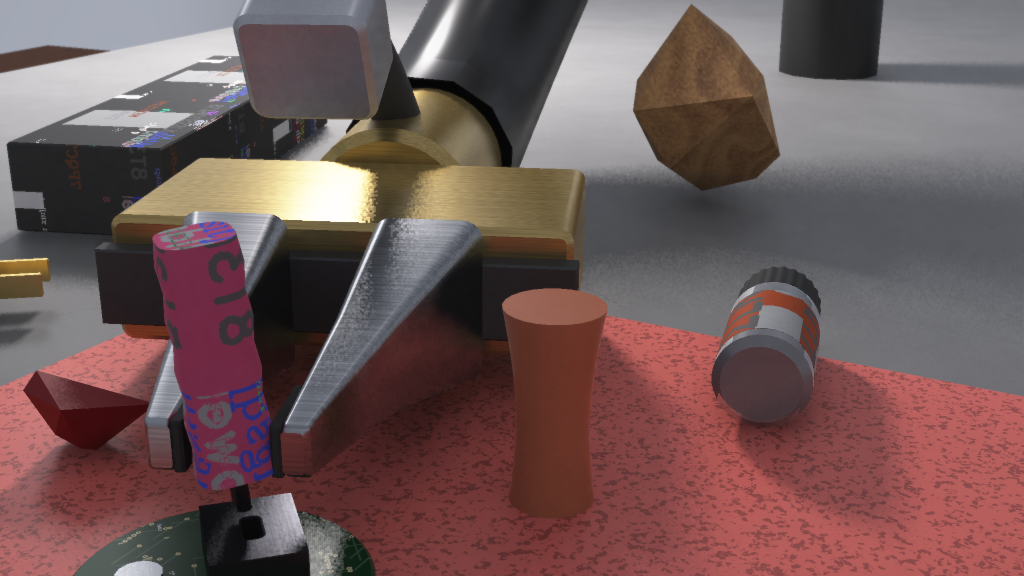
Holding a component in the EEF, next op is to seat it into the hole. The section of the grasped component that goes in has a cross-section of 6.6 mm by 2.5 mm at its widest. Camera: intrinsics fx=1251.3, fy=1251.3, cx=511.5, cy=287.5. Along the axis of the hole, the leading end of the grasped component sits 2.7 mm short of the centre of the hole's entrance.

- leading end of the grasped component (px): (241,503)
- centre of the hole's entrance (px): (252,527)
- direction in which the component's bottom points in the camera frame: [0.08, 0.93, 0.35]
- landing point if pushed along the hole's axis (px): (242,517)
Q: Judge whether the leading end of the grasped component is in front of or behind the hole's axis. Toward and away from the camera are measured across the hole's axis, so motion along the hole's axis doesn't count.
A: behind
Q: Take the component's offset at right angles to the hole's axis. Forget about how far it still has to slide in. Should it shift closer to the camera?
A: Yes
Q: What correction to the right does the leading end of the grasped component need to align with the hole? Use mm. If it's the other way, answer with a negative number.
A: 1.4
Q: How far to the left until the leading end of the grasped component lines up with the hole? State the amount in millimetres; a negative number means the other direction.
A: -1.4
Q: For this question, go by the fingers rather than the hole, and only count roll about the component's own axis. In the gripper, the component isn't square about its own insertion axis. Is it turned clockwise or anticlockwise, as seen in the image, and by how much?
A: anticlockwise, 30°
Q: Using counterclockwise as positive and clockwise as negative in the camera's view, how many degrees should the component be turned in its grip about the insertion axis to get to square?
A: -30°
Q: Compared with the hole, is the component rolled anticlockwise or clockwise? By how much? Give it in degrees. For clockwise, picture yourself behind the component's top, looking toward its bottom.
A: 6 degrees anticlockwise
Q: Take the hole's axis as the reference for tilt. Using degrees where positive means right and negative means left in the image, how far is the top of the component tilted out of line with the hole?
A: -5°
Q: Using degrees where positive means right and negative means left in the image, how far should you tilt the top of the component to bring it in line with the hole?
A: 5°
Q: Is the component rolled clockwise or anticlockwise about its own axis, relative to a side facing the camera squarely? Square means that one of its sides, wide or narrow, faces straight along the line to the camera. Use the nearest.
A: anticlockwise
